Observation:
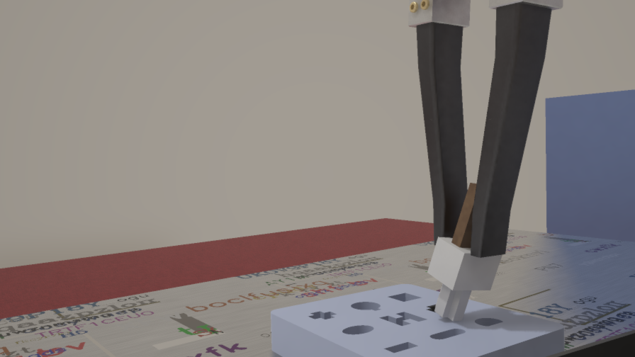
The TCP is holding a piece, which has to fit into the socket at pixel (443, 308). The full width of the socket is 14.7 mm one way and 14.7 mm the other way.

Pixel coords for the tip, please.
(448, 314)

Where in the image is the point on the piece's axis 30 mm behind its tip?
(466, 256)

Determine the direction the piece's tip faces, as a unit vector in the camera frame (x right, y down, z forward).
[-0.24, 0.95, 0.21]

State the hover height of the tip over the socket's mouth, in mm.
2.2 mm

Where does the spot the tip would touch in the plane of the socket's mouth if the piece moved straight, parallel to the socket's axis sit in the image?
(448, 318)

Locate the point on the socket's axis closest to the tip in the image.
(443, 304)

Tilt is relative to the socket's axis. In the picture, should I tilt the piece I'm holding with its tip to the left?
No

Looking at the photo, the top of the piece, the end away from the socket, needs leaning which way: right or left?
left

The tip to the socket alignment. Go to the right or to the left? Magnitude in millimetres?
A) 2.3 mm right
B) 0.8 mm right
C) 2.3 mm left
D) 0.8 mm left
C

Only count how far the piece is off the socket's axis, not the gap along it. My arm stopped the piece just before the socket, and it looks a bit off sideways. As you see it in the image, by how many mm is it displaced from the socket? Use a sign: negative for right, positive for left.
-2.3 mm

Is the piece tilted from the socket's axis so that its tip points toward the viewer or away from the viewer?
away

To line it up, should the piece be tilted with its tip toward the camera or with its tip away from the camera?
Tilt it 7° with its tip toward the camera.

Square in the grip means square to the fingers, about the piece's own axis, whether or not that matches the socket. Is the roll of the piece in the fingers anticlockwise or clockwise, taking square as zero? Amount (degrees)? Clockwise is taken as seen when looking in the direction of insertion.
0 deg

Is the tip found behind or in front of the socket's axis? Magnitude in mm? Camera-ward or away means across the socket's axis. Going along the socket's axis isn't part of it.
in front, 17.2 mm

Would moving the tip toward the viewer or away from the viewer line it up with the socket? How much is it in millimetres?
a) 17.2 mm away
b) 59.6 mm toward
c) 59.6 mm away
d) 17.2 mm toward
a

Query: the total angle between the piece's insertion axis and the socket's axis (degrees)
18 deg
